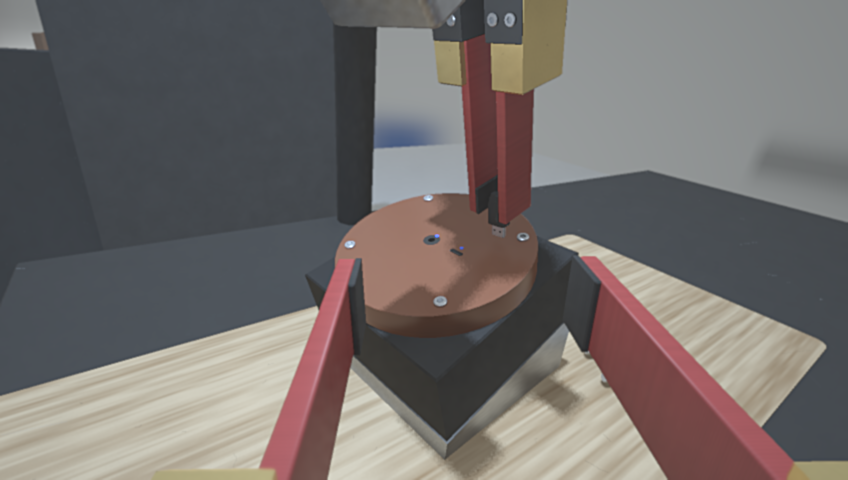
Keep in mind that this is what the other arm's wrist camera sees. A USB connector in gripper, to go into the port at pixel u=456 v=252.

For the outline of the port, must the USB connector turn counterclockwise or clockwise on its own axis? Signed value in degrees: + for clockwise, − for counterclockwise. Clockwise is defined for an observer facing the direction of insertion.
1

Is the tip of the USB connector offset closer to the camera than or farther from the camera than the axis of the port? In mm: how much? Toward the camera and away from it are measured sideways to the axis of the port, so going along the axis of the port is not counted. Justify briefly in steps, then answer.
Leading end at (498, 235), port at (456, 252)
Gap along the axis ≈ 3.9 mm
Pushed straight in, it lands at (498, 241)
Its miss has a component of 8.5 px farther from the camera
Scale that way ≈ 1.07 px/mm
Offset = 8.5 / 1.07 = 7.9 mm
Final answer: 7.9 mm farther

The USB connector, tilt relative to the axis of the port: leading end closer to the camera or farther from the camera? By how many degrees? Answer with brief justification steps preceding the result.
Leading end at (498, 235)
10 mm back along its center line: (498, 219)
If it were straight, that would be at (498, 220)
The difference has a component of 1.5 px farther from the camera
At about 1.01 px/mm, that's 1.5 / 1.01 = 1.5 mm
Its back end leans asin(1.5 / 10) = 9° that way, so its leading end points closer to the camera
Final answer: 9° closer

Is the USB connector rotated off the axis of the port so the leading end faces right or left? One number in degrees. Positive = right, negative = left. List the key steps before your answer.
Leading end at (498, 235)
10 mm back along its center line: (498, 219)
If it were straight, that would be at (498, 220)
The difference has a component of 0.7 px right
At about 1.87 px/mm, that's 0.7 / 1.87 = 0.4 mm
Its back end leans asin(0.4 / 10) = 2° that way, so its leading end points left
Final answer: -2

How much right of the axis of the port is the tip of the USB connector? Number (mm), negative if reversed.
23.8

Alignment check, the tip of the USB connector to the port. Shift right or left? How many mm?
23.8 mm left

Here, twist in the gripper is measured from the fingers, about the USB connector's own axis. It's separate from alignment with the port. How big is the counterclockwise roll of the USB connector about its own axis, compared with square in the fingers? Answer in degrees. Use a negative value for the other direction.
0

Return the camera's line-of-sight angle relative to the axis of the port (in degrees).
53

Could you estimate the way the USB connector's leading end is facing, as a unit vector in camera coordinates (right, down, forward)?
[0.09, 0.88, 0.46]

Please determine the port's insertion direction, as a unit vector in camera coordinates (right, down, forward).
[0.14, 0.80, 0.58]
